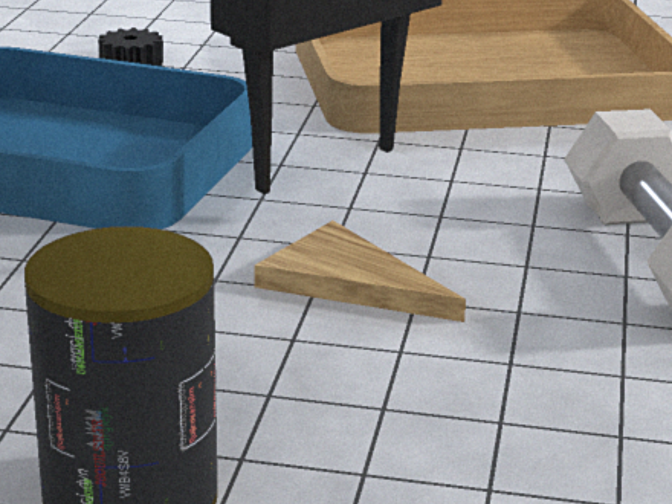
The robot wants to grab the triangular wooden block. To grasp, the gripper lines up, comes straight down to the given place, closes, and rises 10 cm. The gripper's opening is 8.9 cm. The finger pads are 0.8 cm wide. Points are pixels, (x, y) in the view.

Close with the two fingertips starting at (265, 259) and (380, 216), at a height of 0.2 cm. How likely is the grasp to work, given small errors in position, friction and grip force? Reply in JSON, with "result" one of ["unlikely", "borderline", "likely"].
{"result": "unlikely"}
